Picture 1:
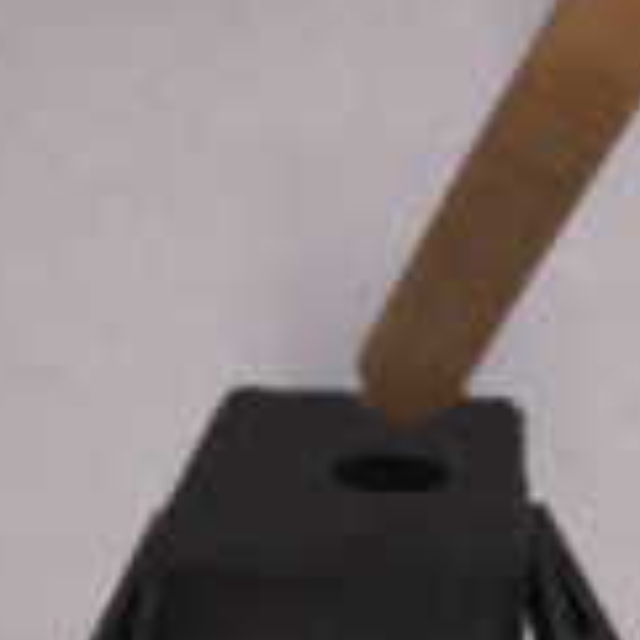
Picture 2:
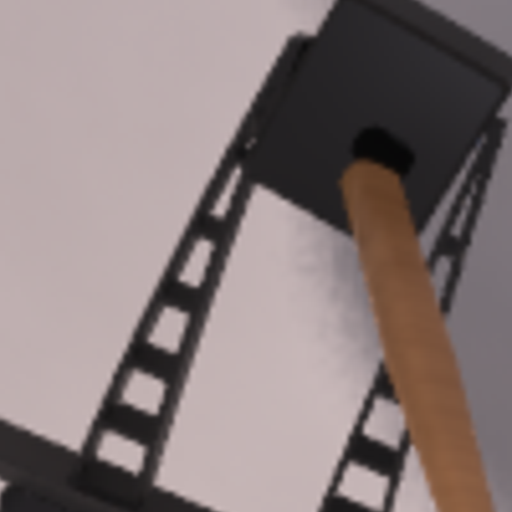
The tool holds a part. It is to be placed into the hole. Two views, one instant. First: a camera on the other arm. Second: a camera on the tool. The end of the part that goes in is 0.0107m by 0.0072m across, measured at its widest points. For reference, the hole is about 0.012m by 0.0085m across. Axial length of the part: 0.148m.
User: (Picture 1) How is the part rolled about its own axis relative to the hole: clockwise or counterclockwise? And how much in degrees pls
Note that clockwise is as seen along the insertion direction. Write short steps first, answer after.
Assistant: Across its leading end, its midline runs from [359, 393] to [419, 420]
Matched to the hole, that would run from [359, 393] to [419, 421]
So it's rolled about 2° counterclockwise
Answer: 2° counterclockwise
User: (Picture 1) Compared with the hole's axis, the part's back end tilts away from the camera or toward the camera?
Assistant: Toward
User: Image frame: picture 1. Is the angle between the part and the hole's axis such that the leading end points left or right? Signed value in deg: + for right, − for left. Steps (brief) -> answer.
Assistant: Leading end at [389, 407]
30 mm back along its center line: [540, 149]
If it were straight, that would be at [395, 99]
The difference has a component of 144.0 px right
At about 11.47 px/mm, that's 144.0 / 11.47 = 12.6 mm
Its back end leans asin(12.6 / 30) = 25° that way, so its leading end points left
Answer: -25
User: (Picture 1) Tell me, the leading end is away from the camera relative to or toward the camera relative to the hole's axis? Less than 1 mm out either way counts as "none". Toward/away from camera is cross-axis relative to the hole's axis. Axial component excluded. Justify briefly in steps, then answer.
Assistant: Picture 1: leading end at [389, 407], hole at [391, 473]
Picture 2: leading end at [367, 172], hole at [382, 153]
Let g be the gap along the axis, d the offset away from picture 1's camera, and s the offset to the right in picture 1
s ≈ -0.3 mm
In picture 1 it looks 6.4 mm out along the axis: 0.9 g + 0.44 d = 6.4
In picture 2 it looks 4.2 mm out along the axis: 0.23 g - 0.91 d - 0.33 s = 4.2
Solving: g = 8.3 mm, d = -2.4 mm
Answer: Toward
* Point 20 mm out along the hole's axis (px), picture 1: [394, 285]
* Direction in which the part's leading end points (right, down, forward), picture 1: [-0.46, 0.67, 0.58]
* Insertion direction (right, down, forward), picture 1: [-0.04, 0.86, 0.51]
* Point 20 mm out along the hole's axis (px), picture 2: [362, 173]
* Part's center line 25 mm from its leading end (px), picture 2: [389, 248]
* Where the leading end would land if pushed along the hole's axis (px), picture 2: [375, 164]
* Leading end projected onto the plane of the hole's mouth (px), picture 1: [389, 483]
